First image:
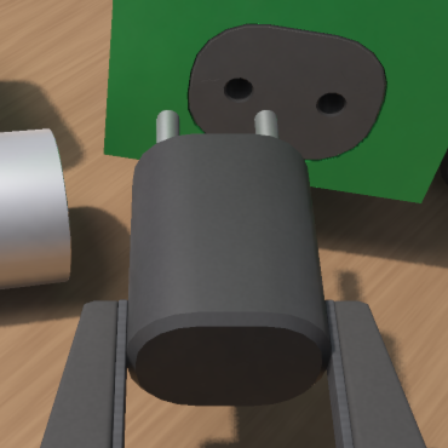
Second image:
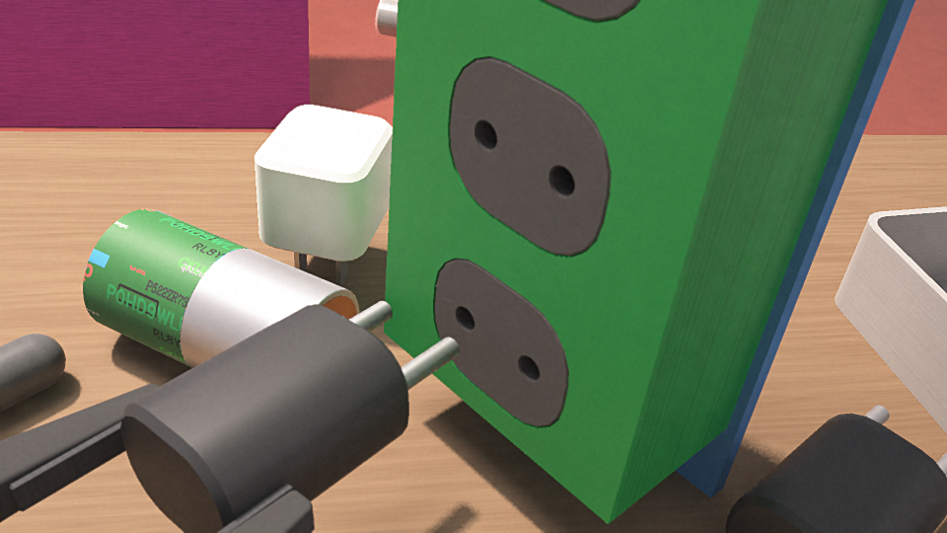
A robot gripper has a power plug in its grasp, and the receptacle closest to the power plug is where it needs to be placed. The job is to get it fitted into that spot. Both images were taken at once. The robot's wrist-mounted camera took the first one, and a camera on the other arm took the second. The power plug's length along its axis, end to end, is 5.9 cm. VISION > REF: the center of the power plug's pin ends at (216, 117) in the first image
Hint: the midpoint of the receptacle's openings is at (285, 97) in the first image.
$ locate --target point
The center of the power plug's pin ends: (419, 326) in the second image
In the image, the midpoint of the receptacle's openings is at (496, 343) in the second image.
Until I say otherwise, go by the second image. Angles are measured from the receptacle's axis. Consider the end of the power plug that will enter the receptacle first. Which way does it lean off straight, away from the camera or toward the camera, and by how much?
Away from the camera, 3.7°
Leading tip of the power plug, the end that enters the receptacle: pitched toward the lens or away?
Away
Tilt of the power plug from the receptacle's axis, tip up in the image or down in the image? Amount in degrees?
4.6° up
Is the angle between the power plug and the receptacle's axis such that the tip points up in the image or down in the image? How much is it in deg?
4.6° up
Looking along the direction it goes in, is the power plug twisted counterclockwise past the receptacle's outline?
Yes.
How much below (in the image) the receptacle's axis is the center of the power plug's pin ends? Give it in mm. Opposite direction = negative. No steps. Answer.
-10.5
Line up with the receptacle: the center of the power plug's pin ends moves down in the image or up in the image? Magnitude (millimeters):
10.5 mm down
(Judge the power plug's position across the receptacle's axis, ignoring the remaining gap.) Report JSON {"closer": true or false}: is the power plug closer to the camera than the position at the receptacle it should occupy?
{"closer": false}
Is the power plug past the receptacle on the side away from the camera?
Yes
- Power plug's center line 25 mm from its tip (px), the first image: (221, 209)
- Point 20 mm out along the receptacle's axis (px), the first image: (282, 165)
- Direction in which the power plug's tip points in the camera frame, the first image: [0.00, -0.81, 0.58]
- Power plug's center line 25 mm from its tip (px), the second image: (327, 385)
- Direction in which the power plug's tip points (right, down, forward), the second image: [0.66, -0.41, 0.64]
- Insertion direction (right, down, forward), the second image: [0.73, -0.36, 0.58]
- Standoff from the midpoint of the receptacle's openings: 9.5 mm
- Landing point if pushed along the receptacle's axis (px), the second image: (453, 309)
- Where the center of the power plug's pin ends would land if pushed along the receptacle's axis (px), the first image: (220, 86)
